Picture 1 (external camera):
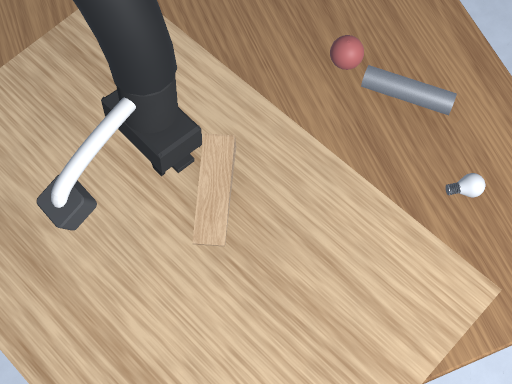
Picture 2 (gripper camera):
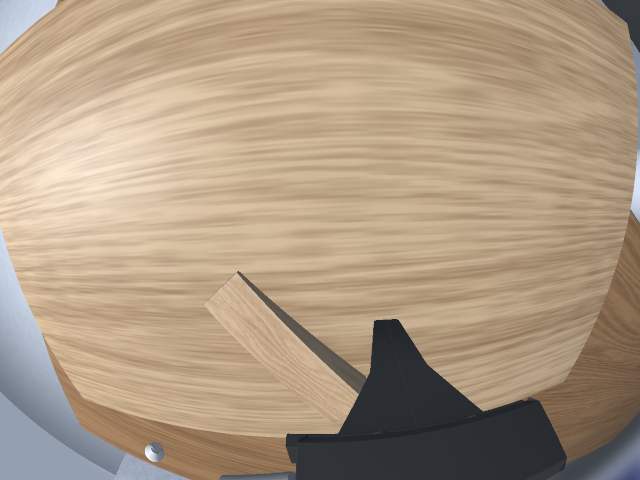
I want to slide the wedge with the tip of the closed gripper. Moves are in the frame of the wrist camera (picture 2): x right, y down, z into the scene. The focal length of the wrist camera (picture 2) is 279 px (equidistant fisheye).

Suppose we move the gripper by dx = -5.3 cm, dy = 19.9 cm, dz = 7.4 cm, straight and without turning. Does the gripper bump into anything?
Yes.

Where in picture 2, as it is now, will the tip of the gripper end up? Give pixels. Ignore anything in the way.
(304, 473)

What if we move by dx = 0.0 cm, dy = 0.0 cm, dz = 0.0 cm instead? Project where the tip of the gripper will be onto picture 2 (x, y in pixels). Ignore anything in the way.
(385, 322)

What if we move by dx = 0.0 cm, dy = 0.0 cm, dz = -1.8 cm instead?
(393, 332)
